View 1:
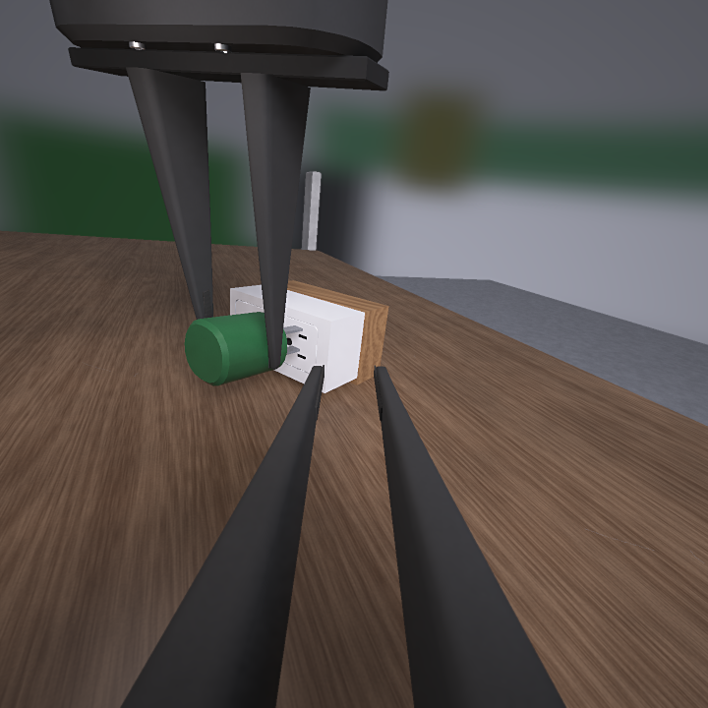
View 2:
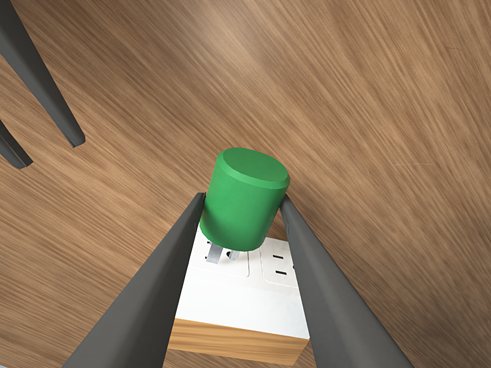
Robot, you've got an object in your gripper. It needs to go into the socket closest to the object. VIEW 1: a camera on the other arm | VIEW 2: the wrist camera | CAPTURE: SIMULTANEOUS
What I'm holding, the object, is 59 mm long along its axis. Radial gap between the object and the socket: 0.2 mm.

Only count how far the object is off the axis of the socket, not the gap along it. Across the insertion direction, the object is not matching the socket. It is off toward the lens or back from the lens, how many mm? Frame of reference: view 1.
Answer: Toward the lens, 2.6 mm.

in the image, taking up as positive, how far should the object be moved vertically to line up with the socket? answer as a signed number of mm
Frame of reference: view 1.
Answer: -5.8 mm

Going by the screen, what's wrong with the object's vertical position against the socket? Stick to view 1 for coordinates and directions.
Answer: It's high

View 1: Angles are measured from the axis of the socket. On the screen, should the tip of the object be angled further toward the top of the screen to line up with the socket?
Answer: Yes
